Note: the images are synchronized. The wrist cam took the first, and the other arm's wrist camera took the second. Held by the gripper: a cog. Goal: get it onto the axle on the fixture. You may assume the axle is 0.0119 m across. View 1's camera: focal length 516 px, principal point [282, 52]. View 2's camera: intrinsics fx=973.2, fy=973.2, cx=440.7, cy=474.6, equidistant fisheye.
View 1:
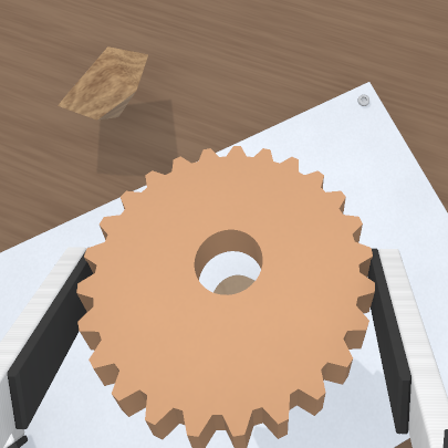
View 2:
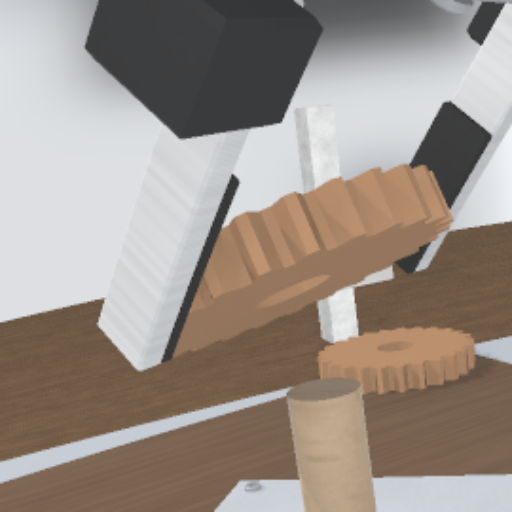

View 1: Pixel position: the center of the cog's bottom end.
[231, 281]

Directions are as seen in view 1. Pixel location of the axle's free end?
[237, 303]

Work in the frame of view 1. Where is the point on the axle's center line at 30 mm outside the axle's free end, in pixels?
[219, 305]

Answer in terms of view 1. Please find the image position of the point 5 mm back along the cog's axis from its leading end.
[229, 269]

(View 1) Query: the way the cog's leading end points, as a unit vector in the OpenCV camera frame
[-0.01, 0.76, 0.65]

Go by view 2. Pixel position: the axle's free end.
[323, 388]

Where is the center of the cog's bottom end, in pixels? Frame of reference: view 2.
[292, 291]

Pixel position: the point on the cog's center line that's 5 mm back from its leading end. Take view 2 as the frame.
[279, 263]

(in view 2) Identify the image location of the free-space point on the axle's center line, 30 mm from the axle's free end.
[299, 200]

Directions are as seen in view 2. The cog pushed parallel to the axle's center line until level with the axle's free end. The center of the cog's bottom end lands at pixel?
[305, 386]

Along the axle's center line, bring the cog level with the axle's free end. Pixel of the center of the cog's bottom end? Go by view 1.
[238, 283]

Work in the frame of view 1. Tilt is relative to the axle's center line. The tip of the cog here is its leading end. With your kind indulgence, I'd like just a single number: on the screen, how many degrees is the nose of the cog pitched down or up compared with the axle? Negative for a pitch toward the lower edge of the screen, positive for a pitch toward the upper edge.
-24°

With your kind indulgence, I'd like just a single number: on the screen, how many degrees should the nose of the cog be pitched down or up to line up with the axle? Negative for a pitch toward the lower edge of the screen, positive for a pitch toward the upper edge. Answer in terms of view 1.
+24°

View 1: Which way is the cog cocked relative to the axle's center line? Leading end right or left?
left

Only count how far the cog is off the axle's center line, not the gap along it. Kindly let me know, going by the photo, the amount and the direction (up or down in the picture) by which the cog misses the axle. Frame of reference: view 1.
Up, 4.1 mm

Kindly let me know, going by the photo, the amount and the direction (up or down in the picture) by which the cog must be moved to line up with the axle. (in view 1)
Down, 4.1 mm

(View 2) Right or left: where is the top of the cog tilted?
left

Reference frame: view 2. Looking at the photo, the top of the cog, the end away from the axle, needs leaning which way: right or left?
right

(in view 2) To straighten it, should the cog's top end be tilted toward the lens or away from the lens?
Toward the lens, 18 degrees.

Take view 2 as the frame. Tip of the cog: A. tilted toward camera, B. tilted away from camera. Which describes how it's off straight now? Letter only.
A
